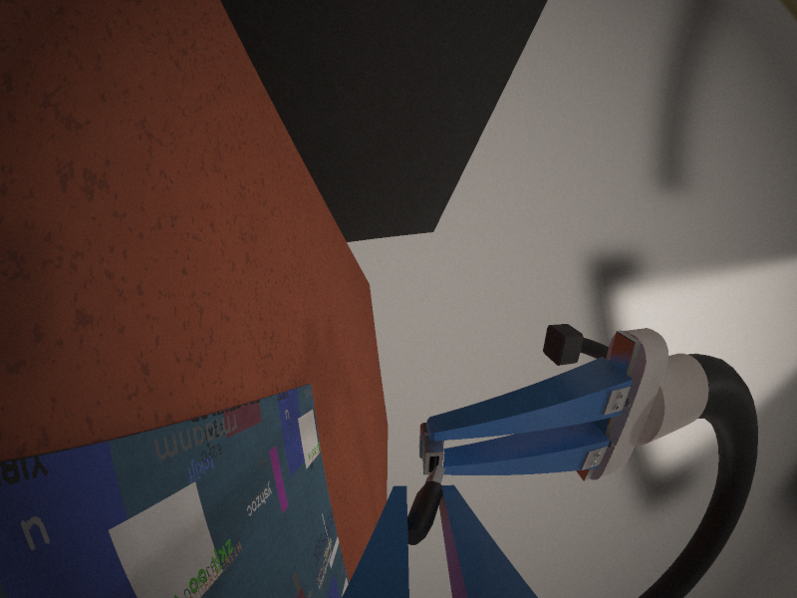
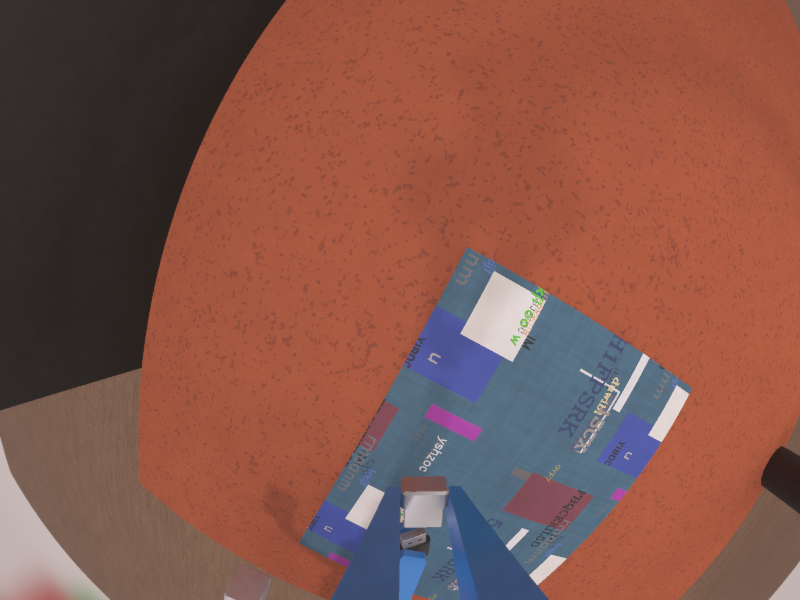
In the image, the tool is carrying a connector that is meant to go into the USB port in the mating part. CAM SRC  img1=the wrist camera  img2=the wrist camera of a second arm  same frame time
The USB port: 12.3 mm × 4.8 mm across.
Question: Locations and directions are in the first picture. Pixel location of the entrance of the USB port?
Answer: (433, 464)
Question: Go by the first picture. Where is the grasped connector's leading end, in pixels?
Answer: (436, 473)
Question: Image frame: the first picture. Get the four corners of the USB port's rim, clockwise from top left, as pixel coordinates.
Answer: (429, 456), (439, 456), (437, 472), (428, 472)
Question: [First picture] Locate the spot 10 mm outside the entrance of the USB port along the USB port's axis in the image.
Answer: (435, 478)
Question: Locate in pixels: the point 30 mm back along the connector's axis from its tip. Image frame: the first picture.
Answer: (419, 522)
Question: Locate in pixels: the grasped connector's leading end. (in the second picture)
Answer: (413, 533)
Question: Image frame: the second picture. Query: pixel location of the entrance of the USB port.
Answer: (422, 520)
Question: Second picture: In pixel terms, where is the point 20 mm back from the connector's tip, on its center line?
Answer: (412, 547)
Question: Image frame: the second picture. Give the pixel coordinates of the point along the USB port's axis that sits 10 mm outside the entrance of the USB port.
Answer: (421, 533)
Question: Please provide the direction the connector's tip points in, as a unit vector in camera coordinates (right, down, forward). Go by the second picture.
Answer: [-0.02, -0.90, -0.43]
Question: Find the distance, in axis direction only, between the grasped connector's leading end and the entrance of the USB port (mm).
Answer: 10 mm
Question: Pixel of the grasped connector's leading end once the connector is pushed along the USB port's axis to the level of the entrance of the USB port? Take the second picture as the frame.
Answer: (414, 520)
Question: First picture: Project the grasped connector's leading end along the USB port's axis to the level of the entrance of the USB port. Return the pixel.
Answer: (434, 459)
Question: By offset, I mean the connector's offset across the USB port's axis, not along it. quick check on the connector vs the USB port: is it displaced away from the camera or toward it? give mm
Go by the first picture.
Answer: toward the camera, 4 mm
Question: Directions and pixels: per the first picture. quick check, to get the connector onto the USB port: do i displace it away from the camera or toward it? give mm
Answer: away from the camera, 4 mm
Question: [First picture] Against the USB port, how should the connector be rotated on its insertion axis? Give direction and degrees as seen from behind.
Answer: Anticlockwise 22°
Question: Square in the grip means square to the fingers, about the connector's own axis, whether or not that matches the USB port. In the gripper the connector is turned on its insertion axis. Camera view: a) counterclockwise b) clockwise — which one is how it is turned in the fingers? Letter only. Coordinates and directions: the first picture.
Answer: b
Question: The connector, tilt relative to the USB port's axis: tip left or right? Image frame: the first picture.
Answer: right
